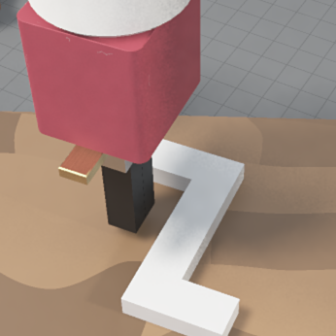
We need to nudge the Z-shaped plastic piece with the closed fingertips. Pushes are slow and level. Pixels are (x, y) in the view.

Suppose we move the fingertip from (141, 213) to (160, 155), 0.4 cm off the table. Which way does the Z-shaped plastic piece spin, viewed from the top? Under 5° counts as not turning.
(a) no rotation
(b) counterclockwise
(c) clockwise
c
